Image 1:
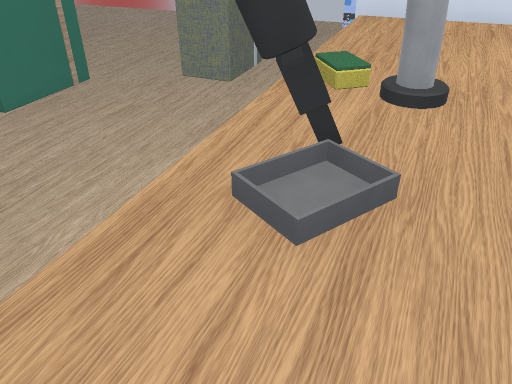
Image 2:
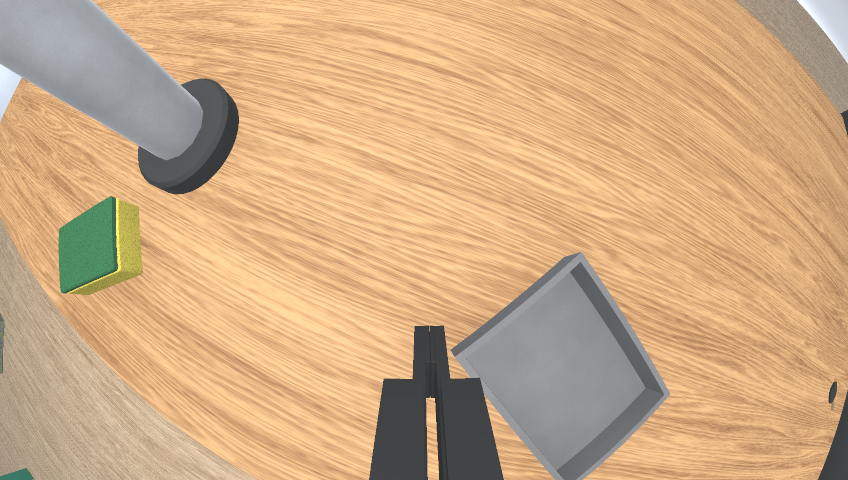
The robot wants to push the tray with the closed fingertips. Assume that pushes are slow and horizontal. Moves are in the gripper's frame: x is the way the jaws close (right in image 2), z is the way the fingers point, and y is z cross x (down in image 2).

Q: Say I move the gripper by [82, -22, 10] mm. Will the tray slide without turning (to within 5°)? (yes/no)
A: no

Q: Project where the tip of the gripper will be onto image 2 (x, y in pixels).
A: [571, 295]

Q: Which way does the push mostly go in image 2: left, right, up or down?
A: right

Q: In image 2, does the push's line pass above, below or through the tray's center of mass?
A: Above it
